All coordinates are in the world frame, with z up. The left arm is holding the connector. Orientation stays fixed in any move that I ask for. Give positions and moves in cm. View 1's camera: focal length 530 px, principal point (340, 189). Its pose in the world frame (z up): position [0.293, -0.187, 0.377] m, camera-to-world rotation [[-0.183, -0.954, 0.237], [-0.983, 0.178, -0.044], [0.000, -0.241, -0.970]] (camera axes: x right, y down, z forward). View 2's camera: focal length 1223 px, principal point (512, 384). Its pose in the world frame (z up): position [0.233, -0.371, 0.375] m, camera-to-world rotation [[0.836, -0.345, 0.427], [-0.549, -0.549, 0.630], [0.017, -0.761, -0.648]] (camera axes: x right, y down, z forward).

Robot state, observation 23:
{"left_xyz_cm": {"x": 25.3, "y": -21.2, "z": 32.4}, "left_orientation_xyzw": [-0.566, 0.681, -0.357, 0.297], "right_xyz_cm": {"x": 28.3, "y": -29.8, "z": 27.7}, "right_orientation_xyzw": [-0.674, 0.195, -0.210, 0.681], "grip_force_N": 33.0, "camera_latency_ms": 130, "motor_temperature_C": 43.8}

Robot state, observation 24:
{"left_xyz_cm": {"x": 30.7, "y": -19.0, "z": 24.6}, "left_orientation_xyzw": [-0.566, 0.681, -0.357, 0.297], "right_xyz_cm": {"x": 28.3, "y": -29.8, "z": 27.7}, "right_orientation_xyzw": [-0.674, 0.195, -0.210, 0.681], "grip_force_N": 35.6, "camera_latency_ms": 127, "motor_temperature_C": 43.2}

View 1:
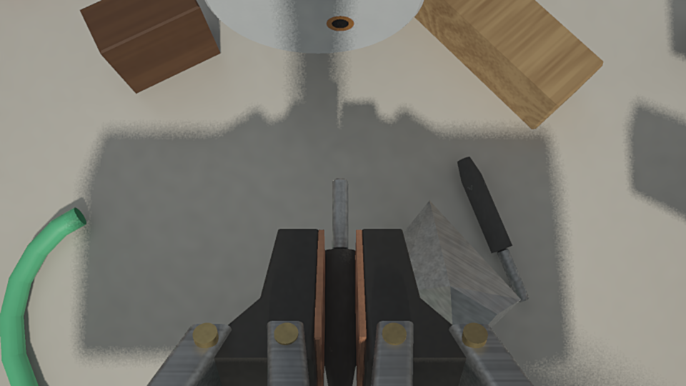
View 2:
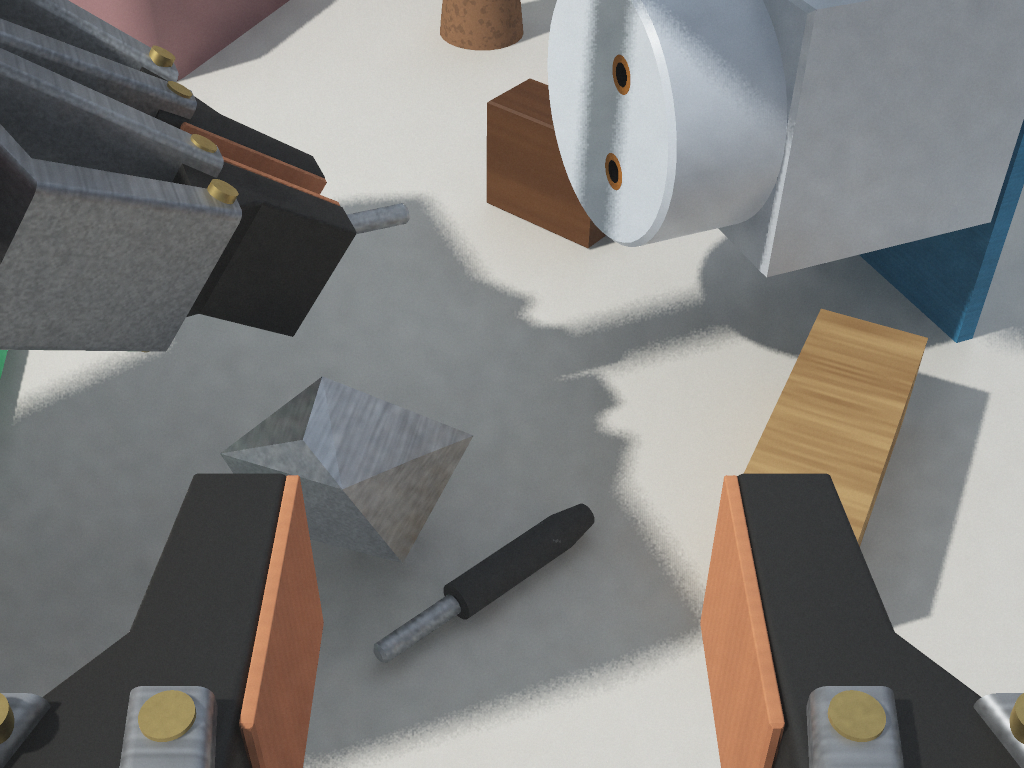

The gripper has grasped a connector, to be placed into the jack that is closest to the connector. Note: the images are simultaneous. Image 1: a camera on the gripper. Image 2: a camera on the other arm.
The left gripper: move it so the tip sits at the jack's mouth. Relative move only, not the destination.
{"x": 4.3, "y": -0.8, "z": 0.0}

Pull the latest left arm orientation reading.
[-0.566, 0.681, -0.357, 0.297]
